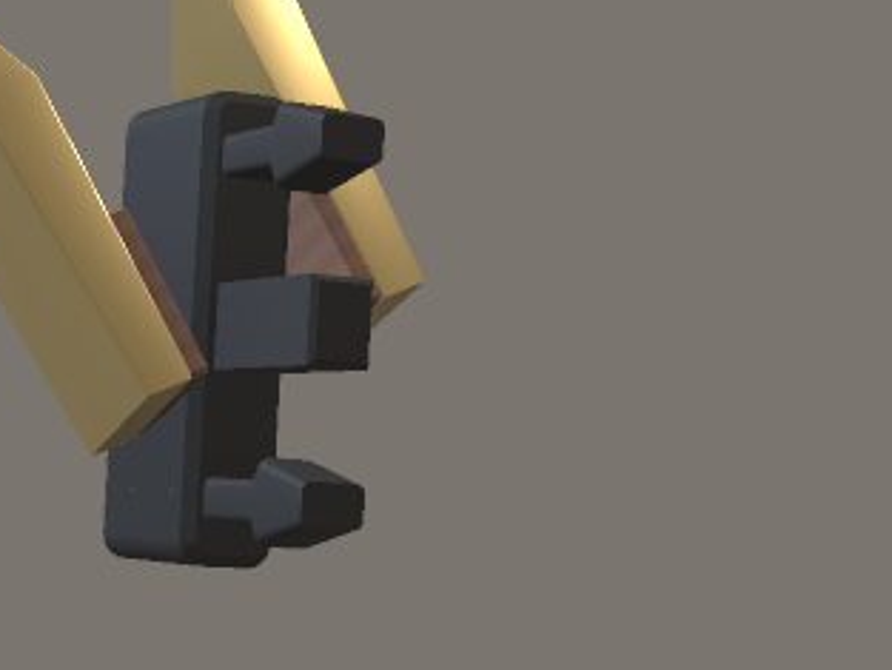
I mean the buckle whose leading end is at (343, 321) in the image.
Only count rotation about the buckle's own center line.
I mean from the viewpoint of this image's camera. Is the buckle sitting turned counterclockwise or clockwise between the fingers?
clockwise
